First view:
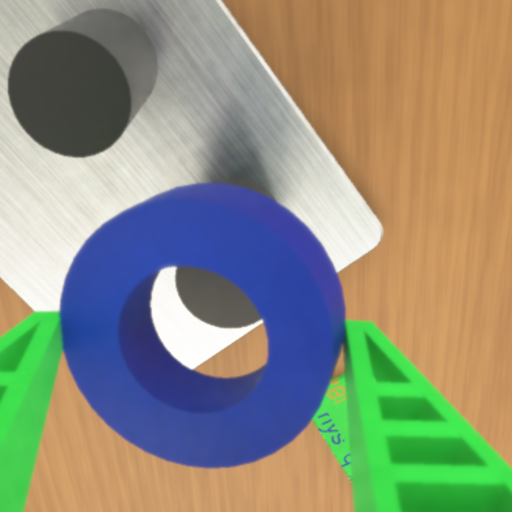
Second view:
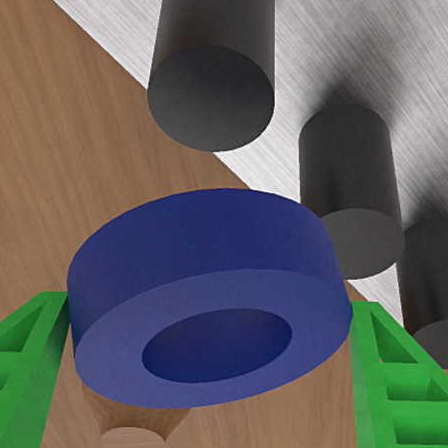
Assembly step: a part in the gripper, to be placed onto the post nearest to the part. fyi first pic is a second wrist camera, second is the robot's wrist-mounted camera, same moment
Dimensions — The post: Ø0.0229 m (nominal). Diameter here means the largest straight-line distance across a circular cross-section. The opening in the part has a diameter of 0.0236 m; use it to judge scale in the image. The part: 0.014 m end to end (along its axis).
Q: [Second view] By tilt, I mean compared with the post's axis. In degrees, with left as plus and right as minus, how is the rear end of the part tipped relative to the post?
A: -13°
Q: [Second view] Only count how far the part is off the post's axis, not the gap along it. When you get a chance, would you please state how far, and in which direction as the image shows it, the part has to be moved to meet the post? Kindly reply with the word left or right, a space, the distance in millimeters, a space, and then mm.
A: left 0.9 mm
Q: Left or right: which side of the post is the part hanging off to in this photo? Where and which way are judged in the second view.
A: right
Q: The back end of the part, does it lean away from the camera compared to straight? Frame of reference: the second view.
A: Yes
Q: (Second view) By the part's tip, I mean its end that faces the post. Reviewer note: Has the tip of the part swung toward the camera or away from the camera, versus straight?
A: The tip has swung 7° toward the camera.
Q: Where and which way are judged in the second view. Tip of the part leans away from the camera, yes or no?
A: No
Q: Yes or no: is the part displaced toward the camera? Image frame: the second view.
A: No
